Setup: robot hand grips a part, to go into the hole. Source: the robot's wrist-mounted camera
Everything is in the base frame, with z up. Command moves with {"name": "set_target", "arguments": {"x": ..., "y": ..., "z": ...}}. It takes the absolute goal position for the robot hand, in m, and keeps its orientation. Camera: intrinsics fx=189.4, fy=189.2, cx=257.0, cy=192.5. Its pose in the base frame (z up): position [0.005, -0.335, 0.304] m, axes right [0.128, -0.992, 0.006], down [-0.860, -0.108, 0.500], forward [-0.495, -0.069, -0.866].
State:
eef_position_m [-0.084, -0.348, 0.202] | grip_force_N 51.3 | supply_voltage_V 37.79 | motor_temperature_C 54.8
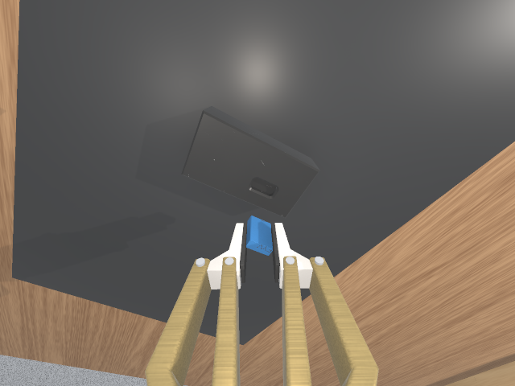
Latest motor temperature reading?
54.8 C
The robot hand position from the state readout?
[-0.084, -0.348, 0.202]
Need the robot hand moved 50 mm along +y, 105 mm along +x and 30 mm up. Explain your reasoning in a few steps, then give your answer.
Now at [-0.084, -0.348, 0.202]
Move by [0.105, 0.050, 0.030]
x: -0.084 + 0.105 = 0.021
y: -0.348 + 0.050 = -0.298
z: 0.202 + 0.030 = 0.232
Answer: {"name": "set_target", "arguments": {"x": 0.021, "y": -0.298, "z": 0.232}}
